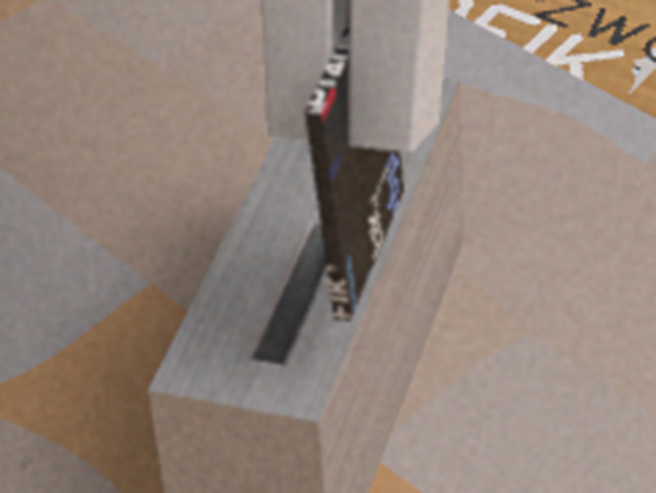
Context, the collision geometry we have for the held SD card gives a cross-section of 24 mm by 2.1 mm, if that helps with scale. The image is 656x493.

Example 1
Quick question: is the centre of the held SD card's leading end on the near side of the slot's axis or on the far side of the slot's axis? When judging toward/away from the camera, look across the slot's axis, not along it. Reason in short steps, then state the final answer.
Leading end at (370,254), slot at (298,288)
Gap along the axis ≈ 10.0 mm
Pushed straight in, it lands at (373,313)
Its miss has a component of 30.8 px to the near side
Scale that way ≈ 5.45 px/mm
Offset = 30.8 / 5.45 = 5.7 mm
Answer: Near side
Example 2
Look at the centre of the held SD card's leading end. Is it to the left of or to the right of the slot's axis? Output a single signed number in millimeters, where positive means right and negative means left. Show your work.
Leading end at (370,254), slot at (298,288)
Gap along the axis ≈ 10.0 mm
Pushed straight in, it lands at (373,313)
Its miss has a component of 73.4 px right
Scale that way ≈ 7.91 px/mm
Offset = 73.4 / 7.91 = 9.3 mm
Answer: 9.3
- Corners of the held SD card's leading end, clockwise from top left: (388,190), (404,192), (350,323), (333,320)
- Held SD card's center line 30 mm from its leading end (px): (345,60)
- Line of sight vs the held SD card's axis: 48 deg
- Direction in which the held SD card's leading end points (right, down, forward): [0.11, 0.75, 0.65]
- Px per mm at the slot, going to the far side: 5.4
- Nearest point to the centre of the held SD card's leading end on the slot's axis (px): (293,229)
